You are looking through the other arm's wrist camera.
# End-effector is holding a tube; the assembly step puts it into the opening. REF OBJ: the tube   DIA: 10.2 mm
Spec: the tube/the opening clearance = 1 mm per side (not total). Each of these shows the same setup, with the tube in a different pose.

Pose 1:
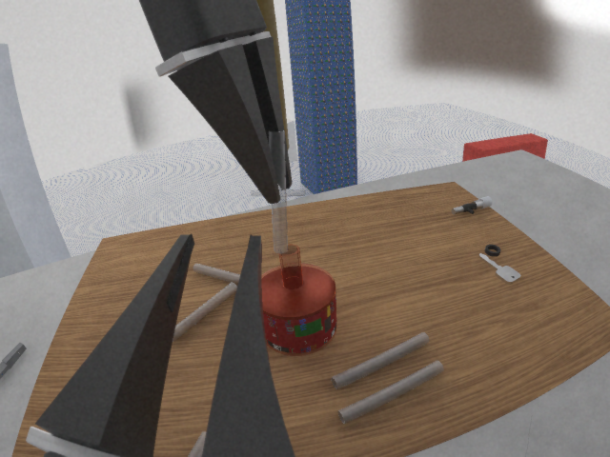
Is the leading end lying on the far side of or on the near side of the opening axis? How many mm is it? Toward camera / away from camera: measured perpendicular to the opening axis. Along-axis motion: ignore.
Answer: 2 mm to the near side
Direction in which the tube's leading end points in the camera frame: [0.01, 0.93, 0.37]

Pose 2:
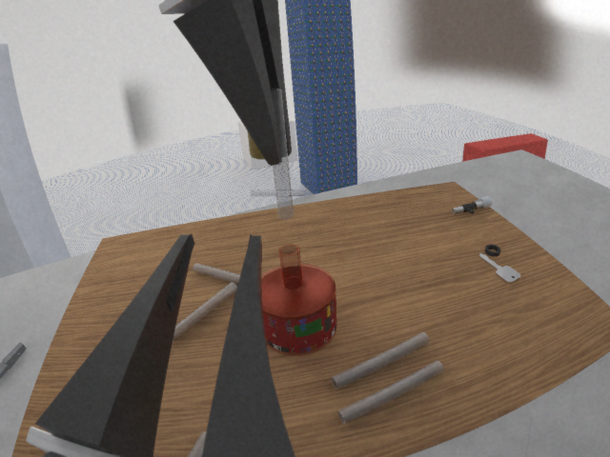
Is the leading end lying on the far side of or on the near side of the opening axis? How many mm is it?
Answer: 2 mm to the near side
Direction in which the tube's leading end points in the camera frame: [0.08, 0.86, 0.50]

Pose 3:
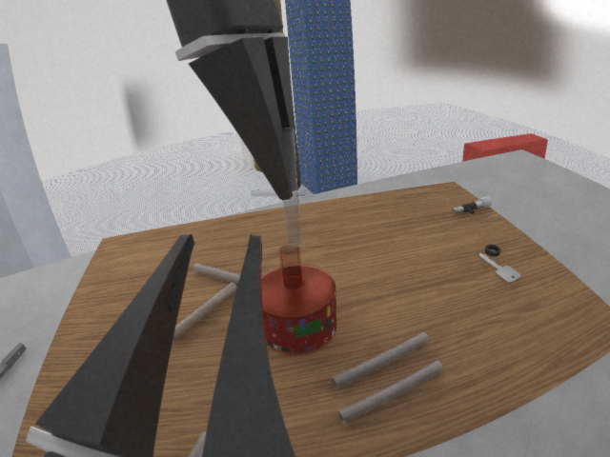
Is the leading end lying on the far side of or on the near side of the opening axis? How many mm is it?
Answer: 4 mm to the far side
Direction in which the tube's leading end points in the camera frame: [0.05, 0.85, 0.53]

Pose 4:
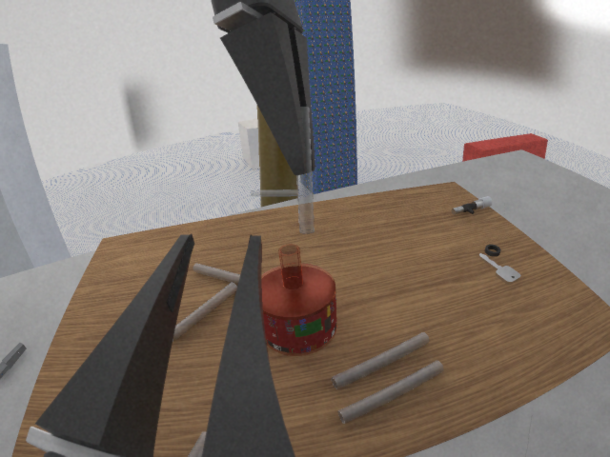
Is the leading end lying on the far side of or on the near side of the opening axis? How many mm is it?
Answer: 5 mm to the near side
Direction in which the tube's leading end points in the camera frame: [0.05, 0.97, 0.23]

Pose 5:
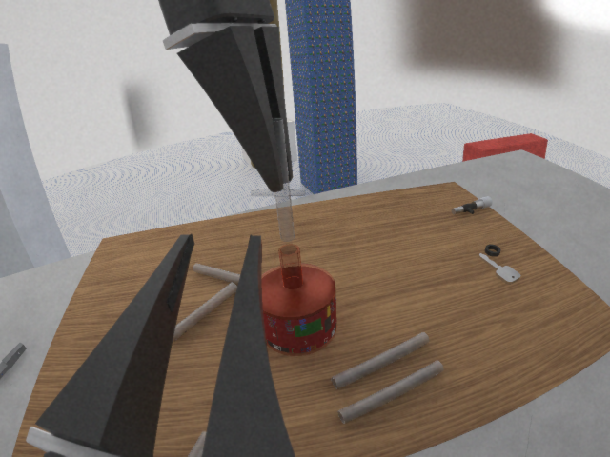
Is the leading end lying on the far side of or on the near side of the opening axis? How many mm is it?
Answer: 0 mm
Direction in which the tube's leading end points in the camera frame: [0.08, 0.86, 0.50]

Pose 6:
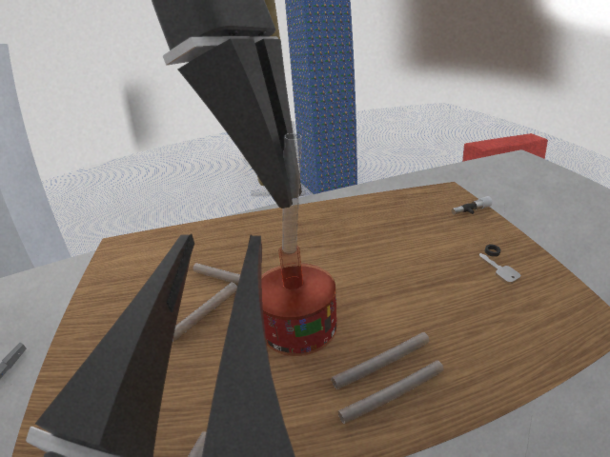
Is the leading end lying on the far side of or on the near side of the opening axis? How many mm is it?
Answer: 4 mm to the near side
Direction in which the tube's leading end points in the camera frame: [-0.05, 0.80, 0.60]

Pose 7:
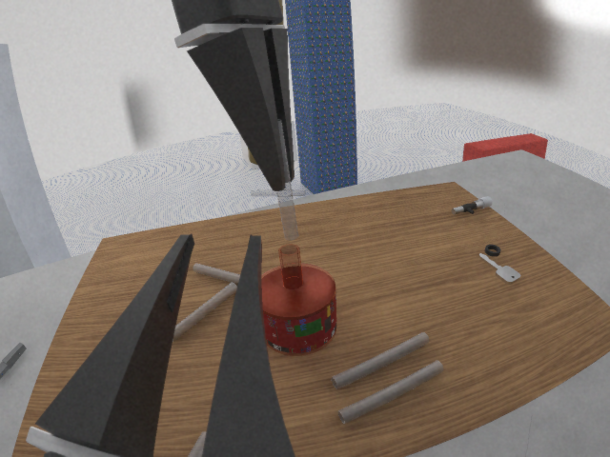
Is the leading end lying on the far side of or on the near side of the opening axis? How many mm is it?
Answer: 4 mm to the far side
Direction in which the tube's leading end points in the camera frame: [0.12, 0.87, 0.49]

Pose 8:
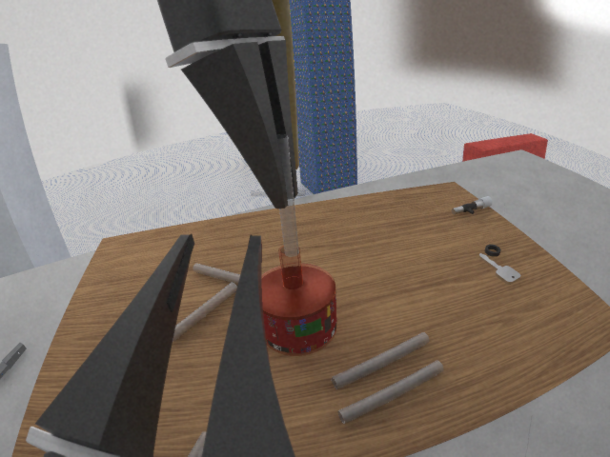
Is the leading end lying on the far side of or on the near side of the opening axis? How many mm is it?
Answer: 5 mm to the near side
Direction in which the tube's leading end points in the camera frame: [0.07, 0.86, 0.50]
